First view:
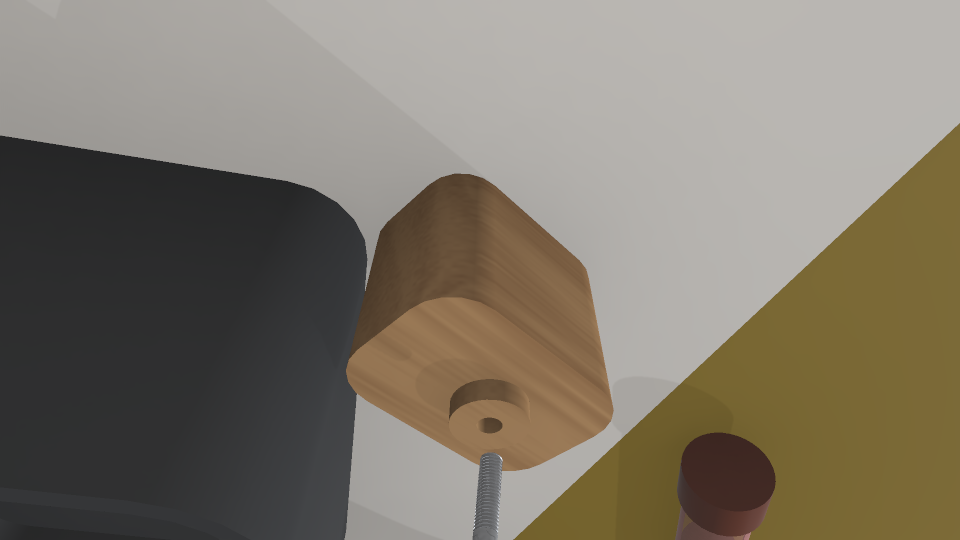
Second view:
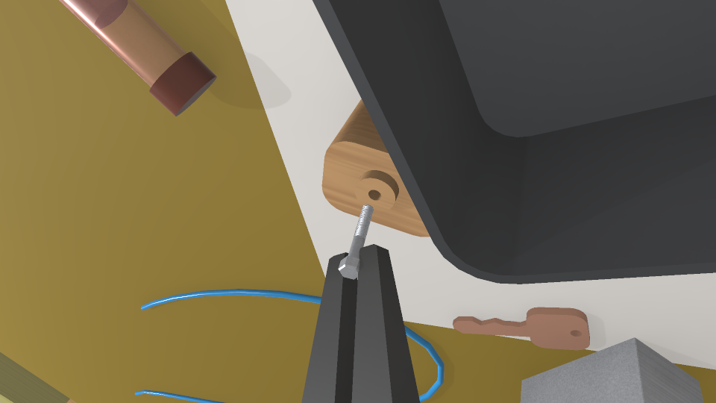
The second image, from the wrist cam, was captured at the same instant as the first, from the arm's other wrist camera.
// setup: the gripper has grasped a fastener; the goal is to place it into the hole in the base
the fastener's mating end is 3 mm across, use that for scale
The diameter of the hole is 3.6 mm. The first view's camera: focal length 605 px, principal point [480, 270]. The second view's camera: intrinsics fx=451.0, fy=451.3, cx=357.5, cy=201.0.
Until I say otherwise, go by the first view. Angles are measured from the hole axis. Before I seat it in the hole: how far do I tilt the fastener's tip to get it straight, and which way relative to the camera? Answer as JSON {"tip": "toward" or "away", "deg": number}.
{"tip": "toward", "deg": 6}
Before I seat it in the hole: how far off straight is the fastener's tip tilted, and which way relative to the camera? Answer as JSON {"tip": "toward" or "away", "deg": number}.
{"tip": "away", "deg": 6}
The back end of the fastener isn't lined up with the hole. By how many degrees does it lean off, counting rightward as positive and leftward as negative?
-4°
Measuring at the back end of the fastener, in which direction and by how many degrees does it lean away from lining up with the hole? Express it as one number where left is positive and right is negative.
+4°
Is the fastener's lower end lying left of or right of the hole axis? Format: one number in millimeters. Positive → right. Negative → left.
+0.3
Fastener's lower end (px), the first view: [491, 459]
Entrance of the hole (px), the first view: [489, 425]
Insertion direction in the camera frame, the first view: [0.02, -0.64, 0.77]
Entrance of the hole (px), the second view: [374, 195]
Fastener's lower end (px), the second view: [368, 208]
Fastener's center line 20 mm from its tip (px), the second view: [350, 269]
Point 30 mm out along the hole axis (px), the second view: [334, 280]
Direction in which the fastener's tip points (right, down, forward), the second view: [0.21, -0.68, 0.70]
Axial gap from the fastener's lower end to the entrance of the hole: 5.3 mm
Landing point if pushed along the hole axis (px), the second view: [374, 195]
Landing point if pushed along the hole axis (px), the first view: [491, 425]
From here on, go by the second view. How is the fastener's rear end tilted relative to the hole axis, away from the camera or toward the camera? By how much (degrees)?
0 deg
